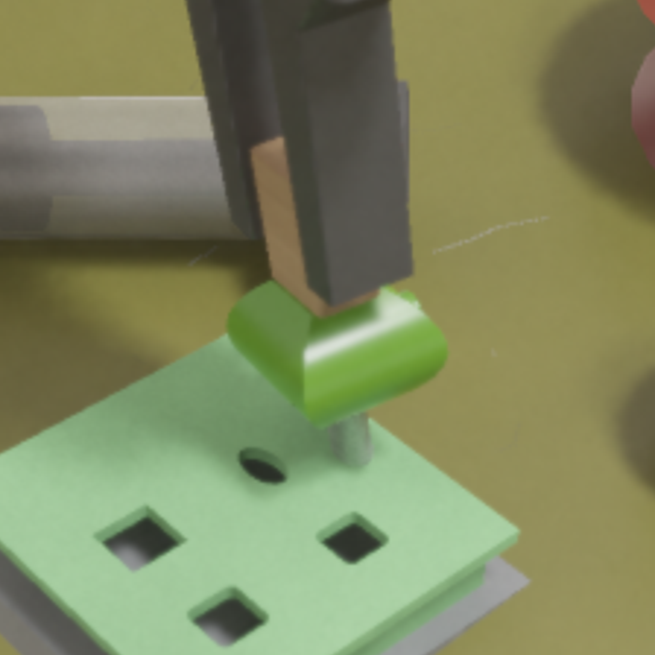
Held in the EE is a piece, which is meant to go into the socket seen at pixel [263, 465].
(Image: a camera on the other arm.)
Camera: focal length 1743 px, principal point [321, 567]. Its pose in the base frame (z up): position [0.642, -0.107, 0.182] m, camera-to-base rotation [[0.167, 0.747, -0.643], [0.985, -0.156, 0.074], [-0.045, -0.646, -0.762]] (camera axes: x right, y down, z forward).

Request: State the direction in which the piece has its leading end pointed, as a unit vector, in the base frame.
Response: [0.20, 0.06, -0.98]

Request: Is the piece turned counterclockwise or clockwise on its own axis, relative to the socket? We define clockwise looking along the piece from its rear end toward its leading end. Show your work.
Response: Across its leading end, its midline runs from [337, 457] to [366, 445]
Matched to the socket, that would run from [339, 459] to [364, 443]
So it's rolled about 13° clockwise
So: clockwise

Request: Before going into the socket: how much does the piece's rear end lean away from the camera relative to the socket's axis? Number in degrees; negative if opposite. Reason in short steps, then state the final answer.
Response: If it were straight, the piece would be seen about 47° from end-on
It's seen about 55° from end-on
Its rear end leans 55 - 47 = 8° farther from the camera, so its leading end points closer to the camera
So: 8

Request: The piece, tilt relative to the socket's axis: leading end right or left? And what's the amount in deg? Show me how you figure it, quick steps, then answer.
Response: Leading end at [352, 451]
20 mm back along its center line: [332, 325]
If it were straight, that would be at [356, 336]
The difference has a component of 23.7 px left
At about 7.78 px/mm, that's 23.7 / 7.78 = 3.0 mm
Its rear end leans asin(3.0 / 20) = 9° that way, so its leading end points right
So: right, 9°

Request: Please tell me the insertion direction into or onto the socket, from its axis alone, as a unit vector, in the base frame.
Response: [0.04, -0.07, -1.00]

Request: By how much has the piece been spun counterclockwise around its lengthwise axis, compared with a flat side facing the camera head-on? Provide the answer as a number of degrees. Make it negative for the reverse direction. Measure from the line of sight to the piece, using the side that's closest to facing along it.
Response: 24

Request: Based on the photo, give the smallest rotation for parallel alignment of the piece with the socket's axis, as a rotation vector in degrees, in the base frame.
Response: [-7, 9, -1]

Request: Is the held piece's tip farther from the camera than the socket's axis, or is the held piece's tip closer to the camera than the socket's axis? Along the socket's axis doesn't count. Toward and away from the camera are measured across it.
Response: farther

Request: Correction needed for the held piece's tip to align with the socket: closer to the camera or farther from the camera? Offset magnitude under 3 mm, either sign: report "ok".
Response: ok

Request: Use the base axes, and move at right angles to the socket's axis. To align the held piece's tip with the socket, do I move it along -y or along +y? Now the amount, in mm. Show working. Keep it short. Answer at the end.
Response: Move right ≈ -12.1 mm, along [0.17, 0.98, -0.06]
Move farther from the camera ≈ -2.1 mm, along [-0.98, 0.17, -0.05]
y: -12.1 × 0.98 + -2.1 × 0.17 = -12.2 mm
So: -y, 12.2 mm
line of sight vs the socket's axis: 47°

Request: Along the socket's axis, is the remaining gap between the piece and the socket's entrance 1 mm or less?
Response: yes
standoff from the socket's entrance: 0.9 mm
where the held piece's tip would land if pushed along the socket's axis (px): [351, 456]
